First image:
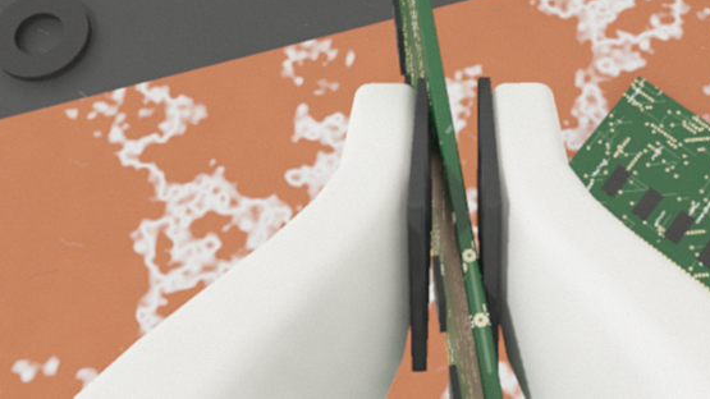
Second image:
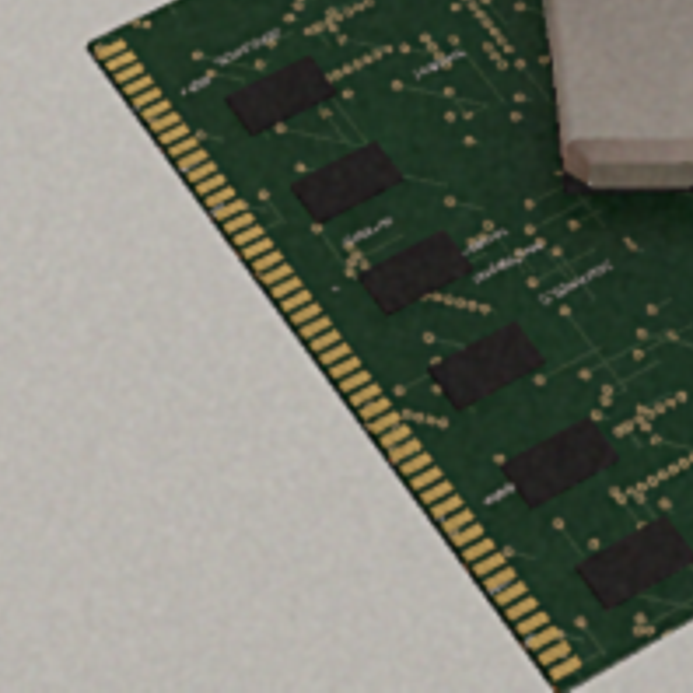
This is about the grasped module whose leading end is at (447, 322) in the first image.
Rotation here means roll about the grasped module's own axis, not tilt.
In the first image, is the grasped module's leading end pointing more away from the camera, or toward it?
away

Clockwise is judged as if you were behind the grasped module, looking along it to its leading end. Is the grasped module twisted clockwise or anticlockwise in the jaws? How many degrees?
anticlockwise, 9 degrees
